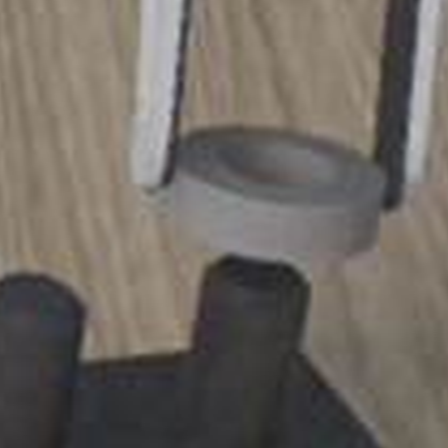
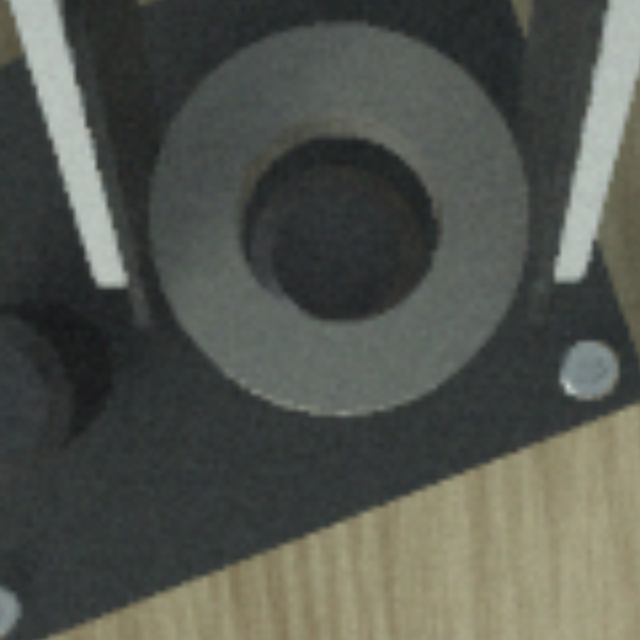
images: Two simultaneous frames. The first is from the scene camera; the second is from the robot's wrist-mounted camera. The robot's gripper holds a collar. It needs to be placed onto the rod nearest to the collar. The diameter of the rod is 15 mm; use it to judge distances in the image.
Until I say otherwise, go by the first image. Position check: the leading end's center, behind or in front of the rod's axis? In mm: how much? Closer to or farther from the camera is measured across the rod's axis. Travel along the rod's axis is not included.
Behind, 1.9 mm
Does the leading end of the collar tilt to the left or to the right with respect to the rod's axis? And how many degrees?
Right, 2 degrees
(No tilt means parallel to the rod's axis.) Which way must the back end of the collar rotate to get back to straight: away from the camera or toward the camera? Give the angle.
Toward the camera, 8°
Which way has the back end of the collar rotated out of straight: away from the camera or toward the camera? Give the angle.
Away from the camera, 8°
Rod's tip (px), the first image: (259, 270)
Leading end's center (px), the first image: (268, 221)
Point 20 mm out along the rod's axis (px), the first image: (285, 141)
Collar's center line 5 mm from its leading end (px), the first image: (274, 186)
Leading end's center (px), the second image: (339, 234)
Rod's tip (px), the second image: (336, 256)
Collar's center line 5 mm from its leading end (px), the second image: (339, 224)
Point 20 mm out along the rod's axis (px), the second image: (337, 260)
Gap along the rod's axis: 6.7 mm
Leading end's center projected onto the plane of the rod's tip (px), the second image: (339, 233)
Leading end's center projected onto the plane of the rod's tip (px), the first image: (260, 263)
